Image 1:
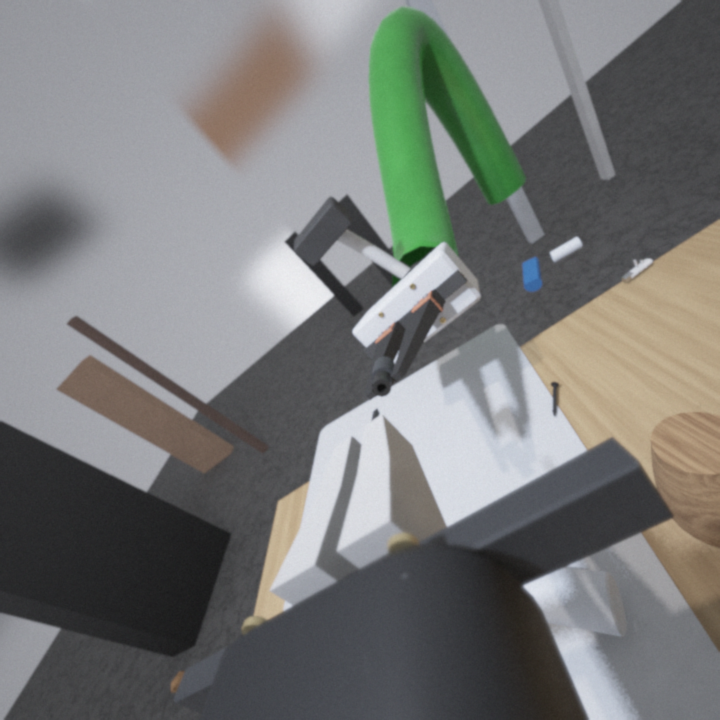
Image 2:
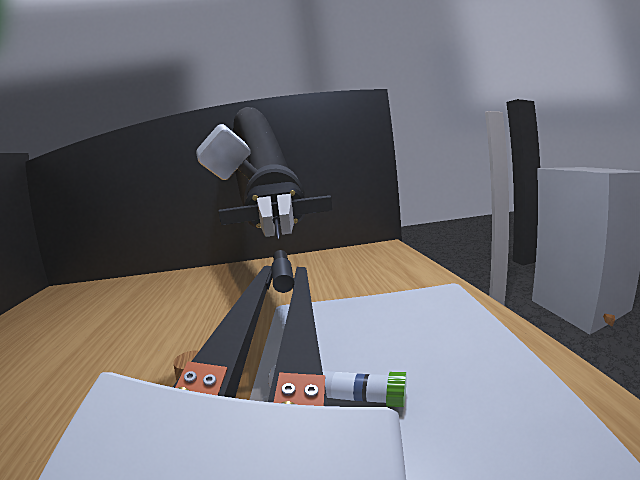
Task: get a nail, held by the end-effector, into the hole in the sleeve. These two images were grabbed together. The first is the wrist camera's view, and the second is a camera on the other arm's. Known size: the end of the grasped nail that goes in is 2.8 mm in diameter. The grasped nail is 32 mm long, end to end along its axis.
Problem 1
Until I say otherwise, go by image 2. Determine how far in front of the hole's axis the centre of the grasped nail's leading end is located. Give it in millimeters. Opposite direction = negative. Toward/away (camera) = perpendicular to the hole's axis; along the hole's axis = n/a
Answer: 1.1
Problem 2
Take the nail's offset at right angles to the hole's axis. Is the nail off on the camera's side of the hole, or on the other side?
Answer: the camera's side
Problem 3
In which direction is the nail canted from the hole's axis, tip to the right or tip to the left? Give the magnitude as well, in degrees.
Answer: 0°
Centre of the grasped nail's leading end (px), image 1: [376, 408]
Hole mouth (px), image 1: [381, 388]
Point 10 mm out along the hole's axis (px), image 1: [380, 397]
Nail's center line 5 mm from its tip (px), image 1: [376, 414]
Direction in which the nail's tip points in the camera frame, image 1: [0.08, -0.33, 0.94]
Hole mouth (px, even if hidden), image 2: [280, 256]
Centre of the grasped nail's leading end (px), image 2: [278, 238]
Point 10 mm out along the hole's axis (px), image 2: [279, 248]
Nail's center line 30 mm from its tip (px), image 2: [276, 221]
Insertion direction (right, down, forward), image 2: [0.17, 0.45, -0.88]
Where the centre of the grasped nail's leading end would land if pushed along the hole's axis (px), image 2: [280, 254]
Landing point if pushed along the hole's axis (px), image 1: [380, 386]
